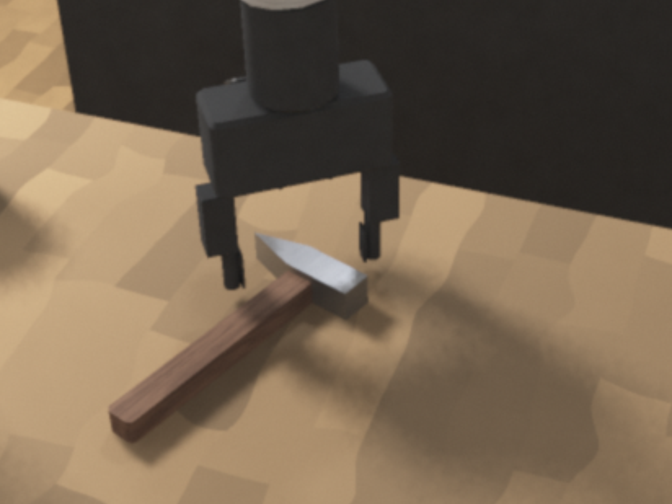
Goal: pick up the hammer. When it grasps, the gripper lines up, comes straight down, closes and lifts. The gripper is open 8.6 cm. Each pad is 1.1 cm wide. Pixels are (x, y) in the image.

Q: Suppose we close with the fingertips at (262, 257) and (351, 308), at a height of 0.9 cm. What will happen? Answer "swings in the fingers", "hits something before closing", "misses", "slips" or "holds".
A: hits something before closing
